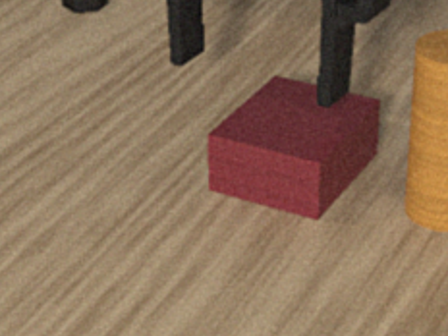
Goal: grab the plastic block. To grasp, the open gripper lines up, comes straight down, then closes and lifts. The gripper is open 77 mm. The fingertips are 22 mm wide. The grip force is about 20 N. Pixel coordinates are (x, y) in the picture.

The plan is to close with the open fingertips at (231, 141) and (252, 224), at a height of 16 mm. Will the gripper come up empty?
Yes.
